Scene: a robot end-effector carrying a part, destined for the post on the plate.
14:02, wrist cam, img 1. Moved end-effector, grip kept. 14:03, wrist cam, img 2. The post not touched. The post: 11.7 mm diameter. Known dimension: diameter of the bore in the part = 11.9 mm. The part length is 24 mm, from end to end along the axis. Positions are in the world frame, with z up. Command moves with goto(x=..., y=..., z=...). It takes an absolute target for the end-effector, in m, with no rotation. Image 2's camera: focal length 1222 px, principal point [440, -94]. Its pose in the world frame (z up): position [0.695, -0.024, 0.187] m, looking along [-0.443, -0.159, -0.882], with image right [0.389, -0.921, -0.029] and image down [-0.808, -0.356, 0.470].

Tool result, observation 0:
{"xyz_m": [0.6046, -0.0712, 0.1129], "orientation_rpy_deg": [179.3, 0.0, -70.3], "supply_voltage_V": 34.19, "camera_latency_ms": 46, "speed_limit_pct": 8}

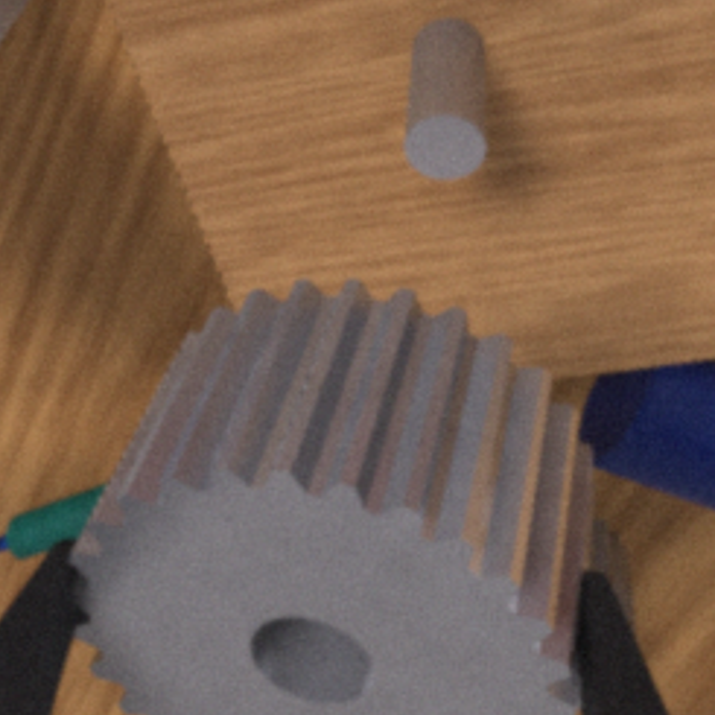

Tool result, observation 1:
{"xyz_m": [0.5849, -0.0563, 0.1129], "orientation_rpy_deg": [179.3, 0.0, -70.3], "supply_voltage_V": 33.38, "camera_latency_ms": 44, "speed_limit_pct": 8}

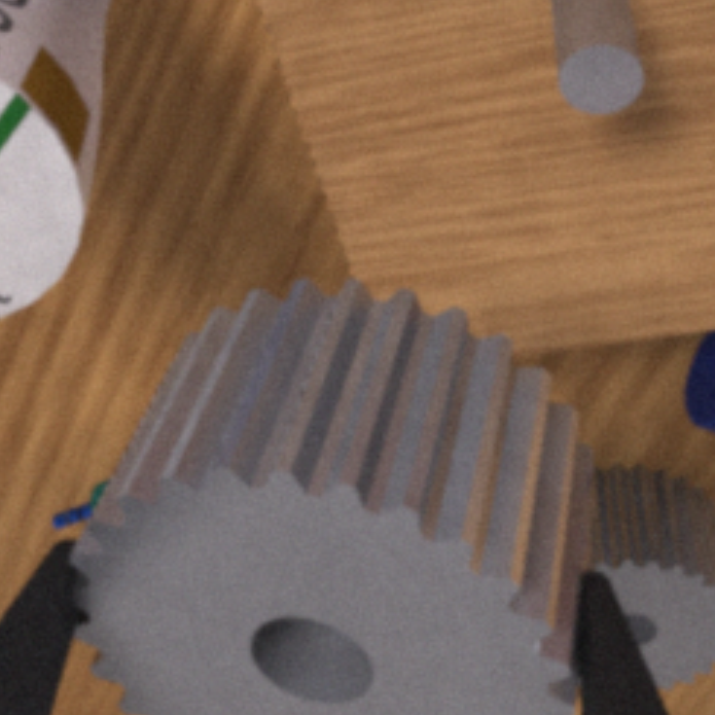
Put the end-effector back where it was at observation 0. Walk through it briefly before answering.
Now at [0.5849, -0.0563, 0.1129]
Move by [0.0197, -0.0149, 0.0000]
x: 0.5849 + 0.0197 = 0.6046
y: -0.0563 - 0.0149 = -0.0712
z: 0.1129 + 0.0000 = 0.1129
Answer: goto(x=0.6046, y=-0.0712, z=0.1129)
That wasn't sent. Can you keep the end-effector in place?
goto(x=0.5849, y=-0.0563, z=0.1129)
